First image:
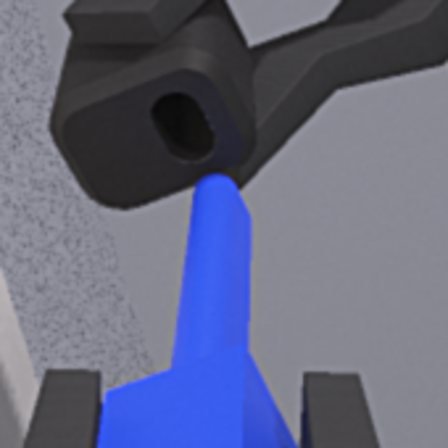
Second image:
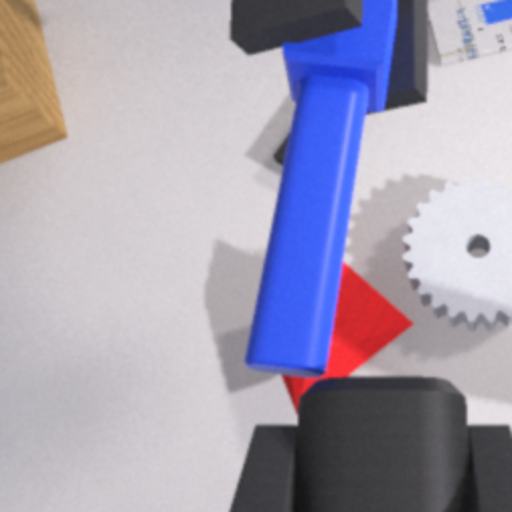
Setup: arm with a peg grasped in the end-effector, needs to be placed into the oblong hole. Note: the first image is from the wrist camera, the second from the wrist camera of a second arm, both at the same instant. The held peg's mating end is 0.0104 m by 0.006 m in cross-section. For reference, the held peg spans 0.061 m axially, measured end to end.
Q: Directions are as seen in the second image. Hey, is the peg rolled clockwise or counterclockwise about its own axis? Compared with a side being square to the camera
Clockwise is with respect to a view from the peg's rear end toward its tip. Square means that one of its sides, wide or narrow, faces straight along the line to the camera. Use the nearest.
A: Clockwise
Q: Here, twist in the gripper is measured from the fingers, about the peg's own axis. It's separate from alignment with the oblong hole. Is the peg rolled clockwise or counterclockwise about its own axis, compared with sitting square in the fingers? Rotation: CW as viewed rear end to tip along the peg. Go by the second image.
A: Counterclockwise
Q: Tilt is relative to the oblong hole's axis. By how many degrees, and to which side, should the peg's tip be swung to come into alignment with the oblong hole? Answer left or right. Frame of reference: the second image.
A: 7.2 degrees, right
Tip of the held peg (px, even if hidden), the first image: (222, 206)
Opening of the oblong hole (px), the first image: (183, 128)
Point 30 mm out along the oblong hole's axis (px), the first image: (179, 277)
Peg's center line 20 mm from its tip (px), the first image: (216, 292)
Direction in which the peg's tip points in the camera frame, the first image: [0.08, -0.28, 0.96]
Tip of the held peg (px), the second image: (284, 371)
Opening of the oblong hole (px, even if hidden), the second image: (381, 385)
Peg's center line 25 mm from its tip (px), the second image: (316, 189)
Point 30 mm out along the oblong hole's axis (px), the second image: (381, 167)
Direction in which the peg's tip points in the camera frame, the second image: [-0.12, 0.88, -0.45]
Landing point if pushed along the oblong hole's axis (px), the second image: (283, 385)
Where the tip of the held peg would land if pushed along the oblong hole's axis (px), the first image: (222, 198)
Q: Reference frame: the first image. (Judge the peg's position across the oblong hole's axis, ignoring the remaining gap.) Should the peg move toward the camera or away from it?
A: toward
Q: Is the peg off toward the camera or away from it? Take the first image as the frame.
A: away
